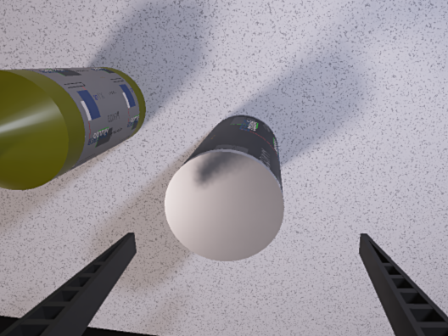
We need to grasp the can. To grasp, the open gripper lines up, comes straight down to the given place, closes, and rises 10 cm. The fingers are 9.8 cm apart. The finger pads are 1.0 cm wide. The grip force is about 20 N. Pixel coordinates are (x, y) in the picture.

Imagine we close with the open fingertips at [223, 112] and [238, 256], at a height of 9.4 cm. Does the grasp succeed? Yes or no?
Yes
